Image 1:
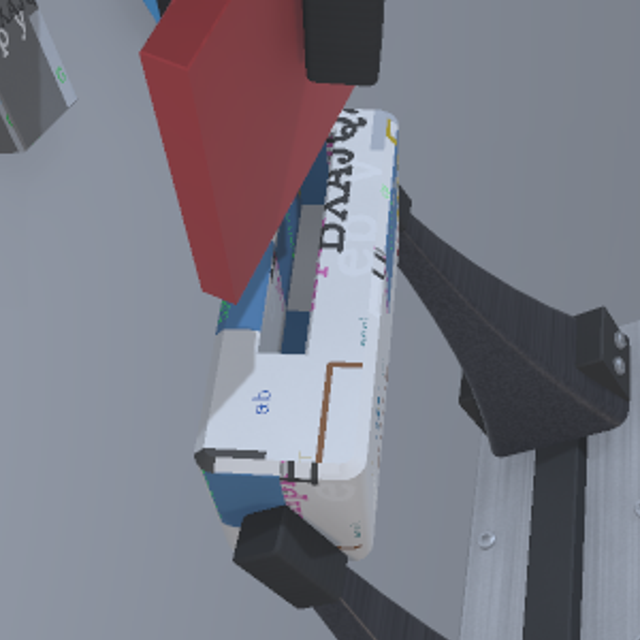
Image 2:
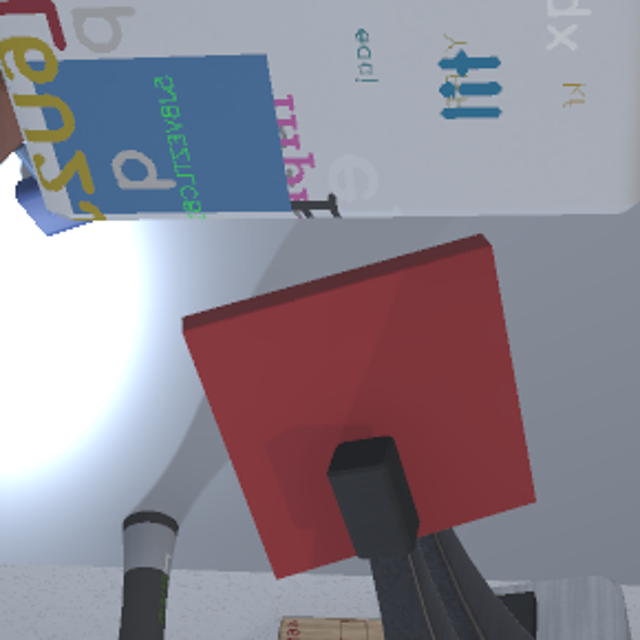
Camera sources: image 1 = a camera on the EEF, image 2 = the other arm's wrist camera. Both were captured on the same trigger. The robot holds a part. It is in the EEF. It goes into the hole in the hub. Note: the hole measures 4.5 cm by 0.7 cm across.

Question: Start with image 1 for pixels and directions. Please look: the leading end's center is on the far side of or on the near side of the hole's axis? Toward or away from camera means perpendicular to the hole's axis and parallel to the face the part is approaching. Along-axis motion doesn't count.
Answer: near side
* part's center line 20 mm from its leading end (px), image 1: (277, 73)
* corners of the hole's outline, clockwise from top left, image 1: (292, 128), (334, 129), (304, 352), (257, 350)
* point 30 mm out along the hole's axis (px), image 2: (331, 375)
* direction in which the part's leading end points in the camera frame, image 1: [0.00, 0.31, 0.95]
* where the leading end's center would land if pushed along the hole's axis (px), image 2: (321, 176)
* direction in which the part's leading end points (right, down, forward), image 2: [-0.19, -0.79, -0.59]
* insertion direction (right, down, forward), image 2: [-0.06, -0.75, -0.66]
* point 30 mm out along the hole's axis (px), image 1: (274, 71)
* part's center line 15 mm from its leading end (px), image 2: (362, 377)
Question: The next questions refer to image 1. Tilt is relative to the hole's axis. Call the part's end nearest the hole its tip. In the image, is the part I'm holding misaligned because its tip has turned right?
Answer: No
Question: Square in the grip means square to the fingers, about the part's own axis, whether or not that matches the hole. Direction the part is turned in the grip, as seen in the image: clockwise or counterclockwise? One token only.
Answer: clockwise
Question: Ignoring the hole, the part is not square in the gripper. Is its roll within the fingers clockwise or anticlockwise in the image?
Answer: Clockwise
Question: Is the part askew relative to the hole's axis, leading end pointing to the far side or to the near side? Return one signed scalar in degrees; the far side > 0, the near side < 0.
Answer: 9.0
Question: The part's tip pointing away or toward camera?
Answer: away
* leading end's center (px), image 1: (286, 176)
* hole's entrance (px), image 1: (297, 233)
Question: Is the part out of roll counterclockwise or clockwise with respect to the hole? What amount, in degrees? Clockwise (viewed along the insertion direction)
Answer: clockwise, 19.2°
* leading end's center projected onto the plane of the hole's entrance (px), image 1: (297, 246)
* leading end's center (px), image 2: (335, 280)
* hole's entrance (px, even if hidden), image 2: (300, 175)
